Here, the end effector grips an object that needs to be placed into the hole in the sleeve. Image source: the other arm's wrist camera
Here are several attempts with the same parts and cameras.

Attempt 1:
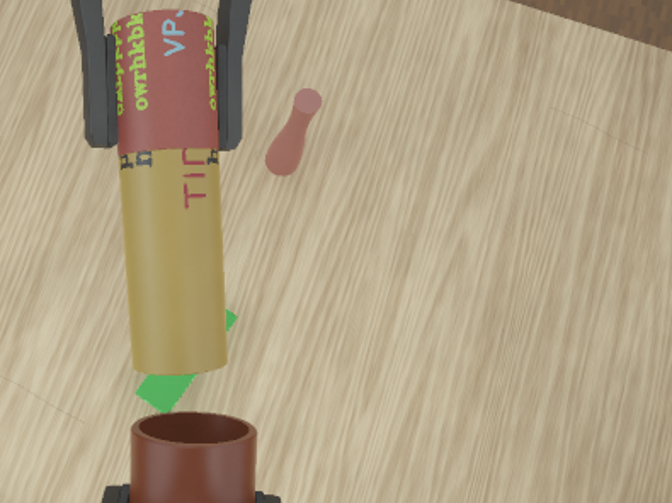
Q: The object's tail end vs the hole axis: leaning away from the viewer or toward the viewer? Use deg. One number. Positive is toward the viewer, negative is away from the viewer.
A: 2

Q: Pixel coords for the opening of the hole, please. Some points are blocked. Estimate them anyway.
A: [193, 427]

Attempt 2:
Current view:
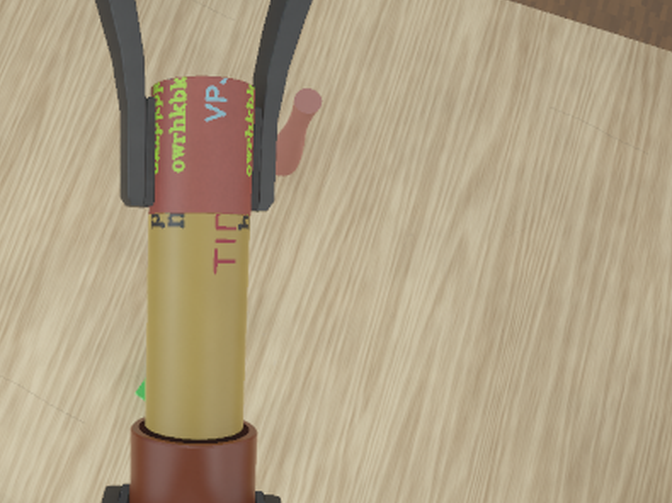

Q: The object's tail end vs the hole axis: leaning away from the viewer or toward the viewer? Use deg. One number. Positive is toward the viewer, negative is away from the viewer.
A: 0

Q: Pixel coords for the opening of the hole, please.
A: [193, 427]

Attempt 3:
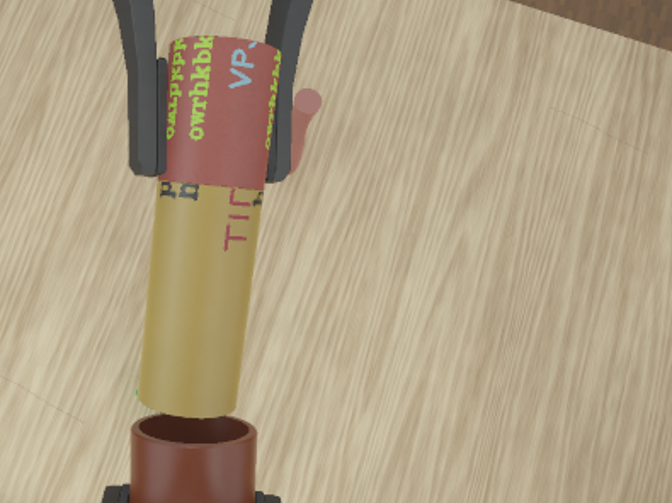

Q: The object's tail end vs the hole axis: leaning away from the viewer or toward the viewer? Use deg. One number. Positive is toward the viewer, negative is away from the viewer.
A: 5

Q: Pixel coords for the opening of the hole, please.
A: [193, 427]

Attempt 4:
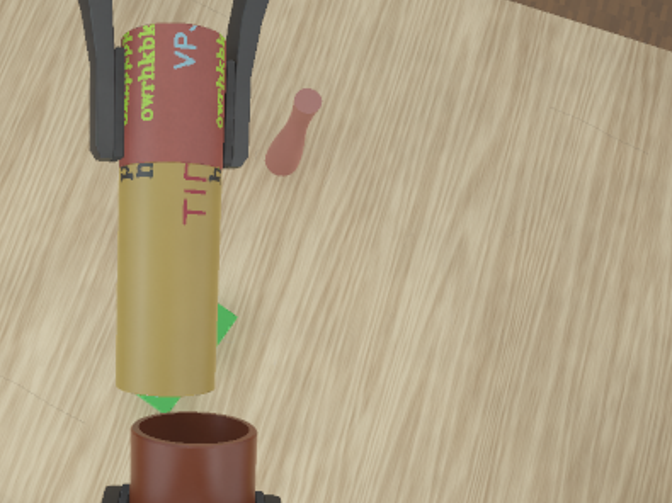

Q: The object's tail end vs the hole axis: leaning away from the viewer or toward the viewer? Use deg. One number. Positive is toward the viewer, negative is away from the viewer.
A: -2

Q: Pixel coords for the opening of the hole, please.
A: [193, 427]

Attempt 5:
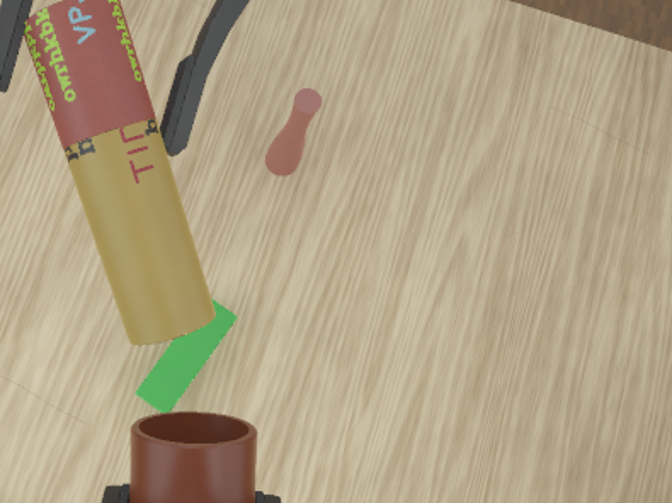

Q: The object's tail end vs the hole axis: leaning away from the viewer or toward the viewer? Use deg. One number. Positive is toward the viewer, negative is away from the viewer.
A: 7

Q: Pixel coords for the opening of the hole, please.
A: [193, 427]

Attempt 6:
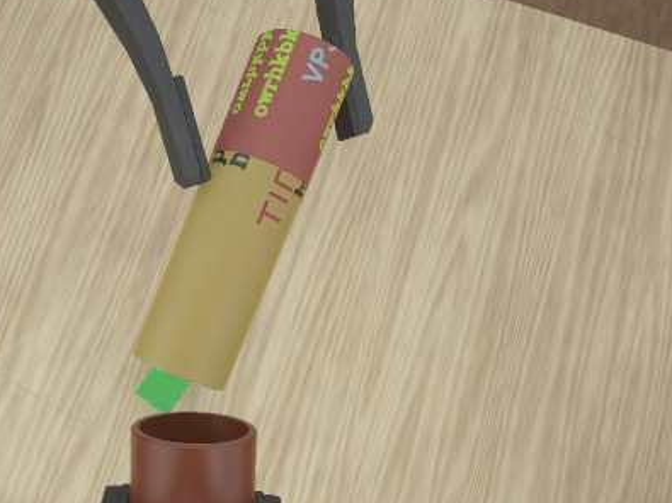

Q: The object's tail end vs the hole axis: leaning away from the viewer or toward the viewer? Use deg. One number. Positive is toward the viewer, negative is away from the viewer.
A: -5

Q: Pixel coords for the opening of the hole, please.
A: [193, 427]

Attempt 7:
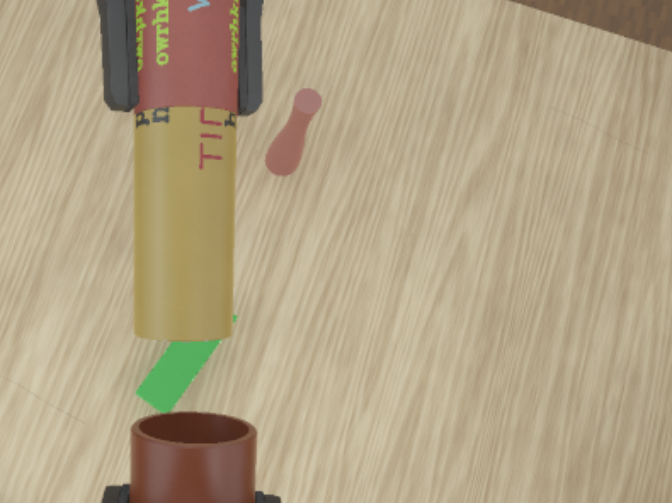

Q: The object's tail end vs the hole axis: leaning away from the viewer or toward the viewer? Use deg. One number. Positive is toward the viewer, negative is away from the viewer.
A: 0

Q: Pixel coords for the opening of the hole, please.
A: [193, 427]
